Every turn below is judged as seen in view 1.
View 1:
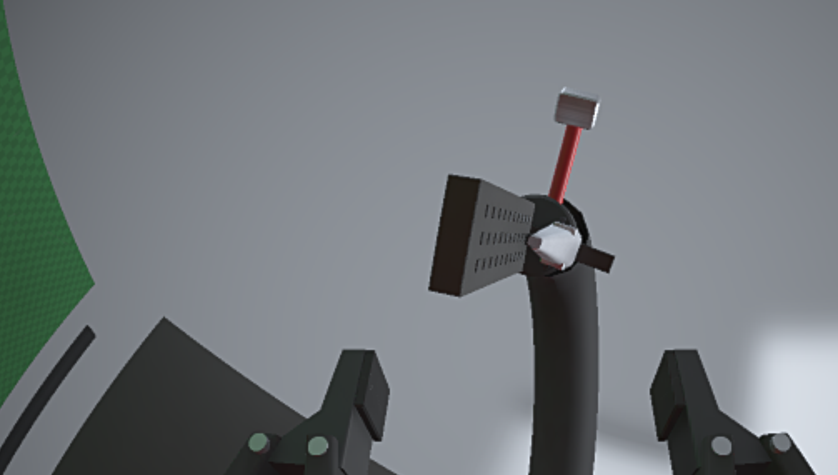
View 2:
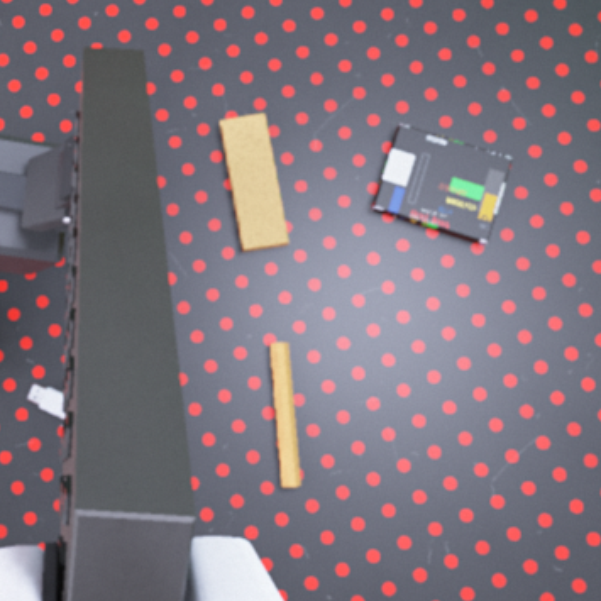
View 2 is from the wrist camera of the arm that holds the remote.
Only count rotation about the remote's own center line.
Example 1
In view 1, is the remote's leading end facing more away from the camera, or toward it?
Toward

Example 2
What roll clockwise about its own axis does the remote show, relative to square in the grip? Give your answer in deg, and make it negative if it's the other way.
-9

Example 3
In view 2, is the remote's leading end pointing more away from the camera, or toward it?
Away
